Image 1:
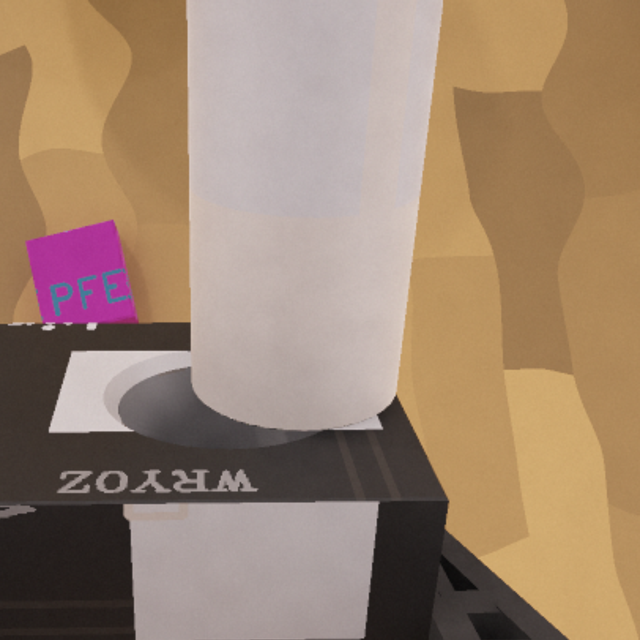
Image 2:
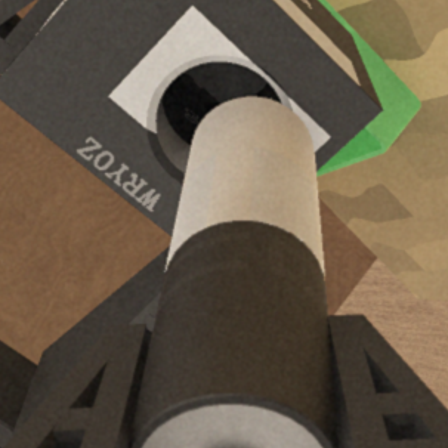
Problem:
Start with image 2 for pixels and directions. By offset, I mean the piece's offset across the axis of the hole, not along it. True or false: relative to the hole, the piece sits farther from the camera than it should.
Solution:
True
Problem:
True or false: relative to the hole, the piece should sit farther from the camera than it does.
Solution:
False
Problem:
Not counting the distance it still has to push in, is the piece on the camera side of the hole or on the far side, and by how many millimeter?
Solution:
On the far side, 3.8 mm.
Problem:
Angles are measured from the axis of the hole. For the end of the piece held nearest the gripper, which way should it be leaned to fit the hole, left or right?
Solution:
right
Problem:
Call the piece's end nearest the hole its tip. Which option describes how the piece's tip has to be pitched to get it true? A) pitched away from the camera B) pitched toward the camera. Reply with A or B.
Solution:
A
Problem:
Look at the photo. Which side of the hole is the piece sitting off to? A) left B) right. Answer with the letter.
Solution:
B
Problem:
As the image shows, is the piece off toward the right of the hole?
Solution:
Yes
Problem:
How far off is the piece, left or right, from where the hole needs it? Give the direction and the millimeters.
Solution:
4.8 mm right
